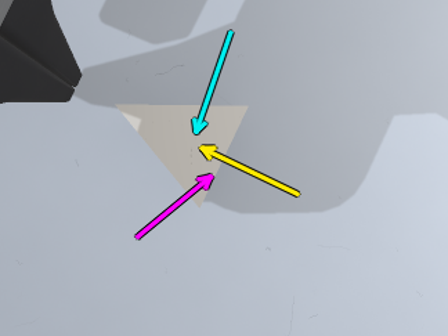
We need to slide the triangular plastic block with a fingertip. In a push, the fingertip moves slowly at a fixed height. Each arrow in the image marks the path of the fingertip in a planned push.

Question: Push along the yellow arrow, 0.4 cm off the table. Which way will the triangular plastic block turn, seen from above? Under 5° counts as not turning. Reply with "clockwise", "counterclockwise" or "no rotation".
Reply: no rotation
